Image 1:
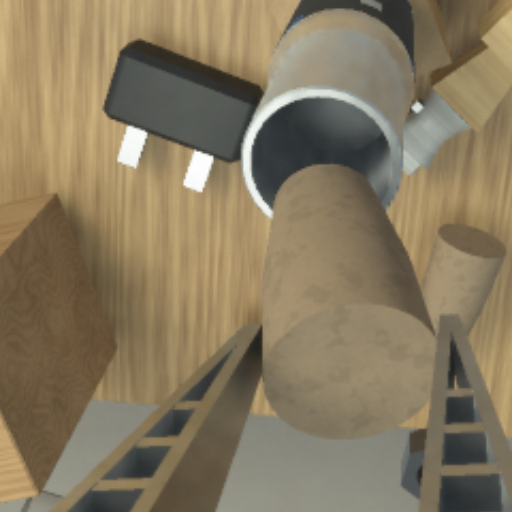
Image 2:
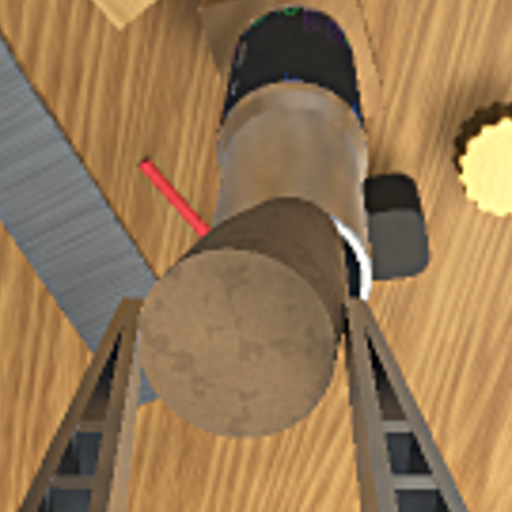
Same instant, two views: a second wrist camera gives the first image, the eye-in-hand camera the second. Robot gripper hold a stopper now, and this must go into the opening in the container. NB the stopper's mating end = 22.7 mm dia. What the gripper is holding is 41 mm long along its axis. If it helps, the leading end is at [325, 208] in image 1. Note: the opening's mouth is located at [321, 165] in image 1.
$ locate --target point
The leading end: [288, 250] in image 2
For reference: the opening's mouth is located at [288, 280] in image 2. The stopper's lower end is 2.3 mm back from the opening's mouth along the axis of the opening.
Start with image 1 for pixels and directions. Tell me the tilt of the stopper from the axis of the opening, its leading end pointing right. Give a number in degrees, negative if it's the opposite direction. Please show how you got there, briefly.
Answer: Leading end at [325, 208]
30 mm back along its center line: [345, 323]
If it were straight, that would be at [308, 290]
The difference has a component of 43.4 px right
At about 7.16 px/mm, that's 43.4 / 7.16 = 6.1 mm
Its rear end leans asin(6.1 / 30) = 12° that way, so its leading end points left
So: -12

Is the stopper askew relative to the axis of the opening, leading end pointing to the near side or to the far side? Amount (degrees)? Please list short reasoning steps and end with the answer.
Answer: Leading end at [325, 208]
30 mm back along its center line: [345, 323]
If it were straight, that would be at [308, 290]
The difference has a component of 27.6 px to the far side
At about 6.31 px/mm, that's 27.6 / 6.31 = 4.4 mm
Its rear end leans asin(4.4 / 30) = 8° that way, so its leading end points to the near side
So: 8° to the near side

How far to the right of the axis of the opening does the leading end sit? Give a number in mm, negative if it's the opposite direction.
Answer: 2.1

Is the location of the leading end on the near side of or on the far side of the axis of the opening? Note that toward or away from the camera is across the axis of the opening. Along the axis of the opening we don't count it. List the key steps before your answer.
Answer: Image 1: leading end at [325, 208], opening at [321, 165]
Image 2: leading end at [288, 250], opening at [288, 280]
Let g be the gap along the axis, d the offset away from image 1's camera, and s the offset to the right in image 1
s ≈ 2.1 mm
In image 1 it looks 6.7 mm out along the axis: 0.35 g + 0.94 d - 0.02 s = 6.7
In image 2 it looks -4.7 mm out along the axis: 0.5 g - 0.82 d - 0.27 s = -4.7
Solving: g = 2.2 mm, d = 6.4 mm
So: Far side
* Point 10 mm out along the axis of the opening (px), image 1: [316, 187]
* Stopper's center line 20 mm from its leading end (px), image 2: [266, 291]
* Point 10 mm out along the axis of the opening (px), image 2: [287, 314]
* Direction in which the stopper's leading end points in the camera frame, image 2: [0.20, -0.24, 0.95]
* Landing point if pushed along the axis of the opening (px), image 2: [289, 243]
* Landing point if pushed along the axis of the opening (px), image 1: [326, 203]
